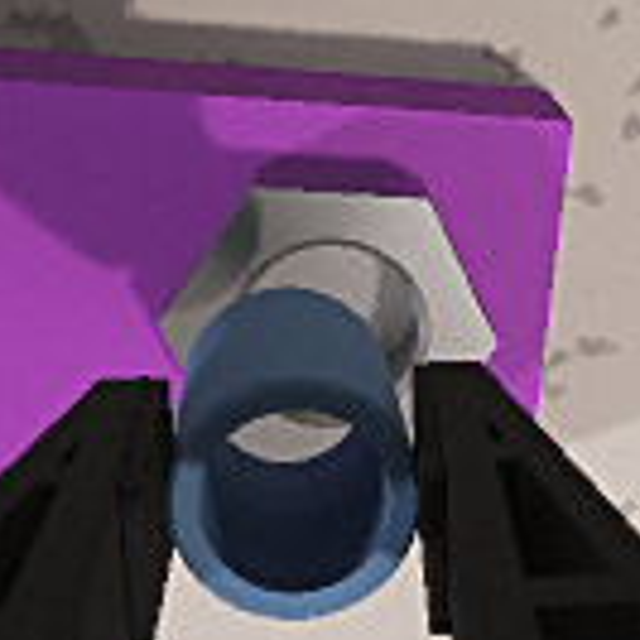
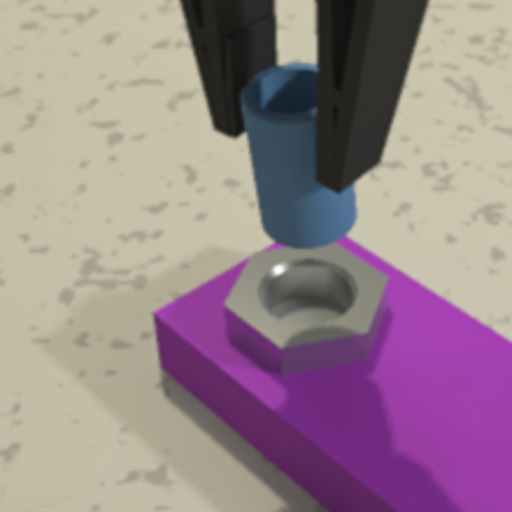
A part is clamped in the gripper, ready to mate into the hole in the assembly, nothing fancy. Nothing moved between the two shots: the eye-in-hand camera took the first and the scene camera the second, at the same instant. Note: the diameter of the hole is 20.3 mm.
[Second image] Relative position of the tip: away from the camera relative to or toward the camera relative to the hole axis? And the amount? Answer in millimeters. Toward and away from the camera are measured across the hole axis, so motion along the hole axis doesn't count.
7.0 mm toward
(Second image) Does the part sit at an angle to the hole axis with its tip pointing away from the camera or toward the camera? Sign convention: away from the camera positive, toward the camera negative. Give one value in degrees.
4.1
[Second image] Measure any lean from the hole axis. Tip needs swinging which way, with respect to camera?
Toward the camera.
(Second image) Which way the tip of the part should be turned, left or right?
It should be turned to the left.
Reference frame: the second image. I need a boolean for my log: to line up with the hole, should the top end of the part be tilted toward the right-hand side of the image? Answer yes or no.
yes
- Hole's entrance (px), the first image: (329, 335)
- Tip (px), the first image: (286, 388)
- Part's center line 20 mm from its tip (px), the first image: (291, 455)
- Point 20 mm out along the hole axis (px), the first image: (337, 405)
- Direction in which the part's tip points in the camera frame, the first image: [-0.10, -0.20, 0.97]
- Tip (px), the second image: (309, 216)
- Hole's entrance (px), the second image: (308, 290)
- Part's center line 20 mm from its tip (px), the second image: (299, 139)
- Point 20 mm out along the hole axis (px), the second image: (307, 220)
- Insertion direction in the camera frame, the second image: [-0.04, 0.81, 0.59]
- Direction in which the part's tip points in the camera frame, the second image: [0.04, 0.76, 0.65]
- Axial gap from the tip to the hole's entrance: 26.6 mm
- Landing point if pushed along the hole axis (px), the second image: (310, 311)
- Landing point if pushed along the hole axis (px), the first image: (283, 295)
